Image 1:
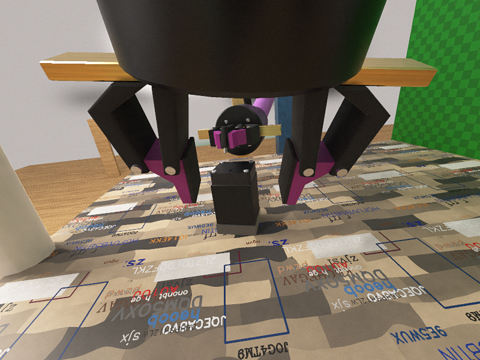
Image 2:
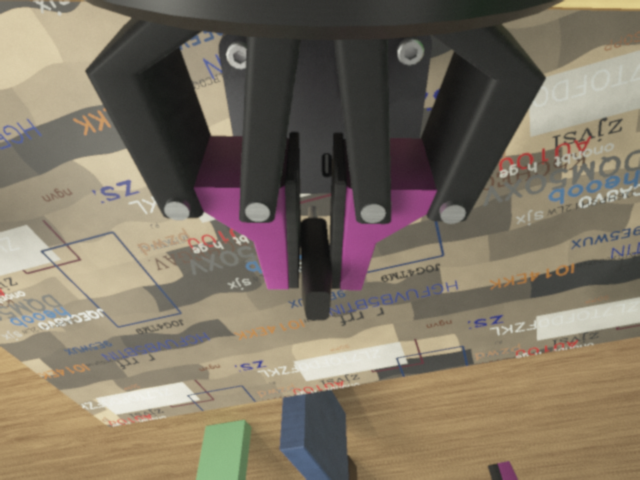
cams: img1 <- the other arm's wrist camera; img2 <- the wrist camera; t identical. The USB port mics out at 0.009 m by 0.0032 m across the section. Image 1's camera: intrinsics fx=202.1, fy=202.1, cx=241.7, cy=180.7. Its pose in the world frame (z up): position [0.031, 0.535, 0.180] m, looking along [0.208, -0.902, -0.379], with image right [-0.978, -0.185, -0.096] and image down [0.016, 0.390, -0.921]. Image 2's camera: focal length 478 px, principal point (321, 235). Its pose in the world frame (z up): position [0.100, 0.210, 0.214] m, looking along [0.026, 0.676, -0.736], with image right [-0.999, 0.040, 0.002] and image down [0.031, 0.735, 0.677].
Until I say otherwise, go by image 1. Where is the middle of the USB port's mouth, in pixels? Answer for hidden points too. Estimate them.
(230, 170)
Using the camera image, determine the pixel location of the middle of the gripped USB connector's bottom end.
(225, 152)
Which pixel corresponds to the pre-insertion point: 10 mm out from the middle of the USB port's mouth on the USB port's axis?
(230, 163)
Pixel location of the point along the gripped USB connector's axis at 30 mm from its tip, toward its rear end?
(224, 128)
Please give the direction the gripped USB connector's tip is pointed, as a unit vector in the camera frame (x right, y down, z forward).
[0.03, 0.95, 0.32]
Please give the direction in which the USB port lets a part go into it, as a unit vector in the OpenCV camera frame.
[0.10, 0.92, 0.38]
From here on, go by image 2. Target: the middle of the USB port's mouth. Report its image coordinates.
(326, 165)
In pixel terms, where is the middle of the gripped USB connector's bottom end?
(312, 218)
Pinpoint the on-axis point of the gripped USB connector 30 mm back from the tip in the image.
(317, 300)
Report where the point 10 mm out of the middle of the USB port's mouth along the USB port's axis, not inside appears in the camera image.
(327, 185)
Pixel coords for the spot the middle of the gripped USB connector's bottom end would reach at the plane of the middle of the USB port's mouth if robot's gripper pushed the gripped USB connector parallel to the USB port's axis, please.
(313, 165)
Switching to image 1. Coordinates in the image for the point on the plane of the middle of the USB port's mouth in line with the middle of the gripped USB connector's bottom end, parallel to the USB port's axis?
(228, 170)
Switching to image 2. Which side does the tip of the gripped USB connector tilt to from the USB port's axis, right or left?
Left
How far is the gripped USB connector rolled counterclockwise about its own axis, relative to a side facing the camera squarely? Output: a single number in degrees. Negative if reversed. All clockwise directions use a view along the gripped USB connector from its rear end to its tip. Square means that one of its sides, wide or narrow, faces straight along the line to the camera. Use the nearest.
-3
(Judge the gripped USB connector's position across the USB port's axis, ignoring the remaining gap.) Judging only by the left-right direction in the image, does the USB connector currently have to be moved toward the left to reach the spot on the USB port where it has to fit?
No
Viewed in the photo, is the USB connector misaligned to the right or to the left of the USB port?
Left
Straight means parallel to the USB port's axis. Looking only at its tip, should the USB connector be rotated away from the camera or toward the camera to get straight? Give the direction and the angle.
Toward the camera, 4°
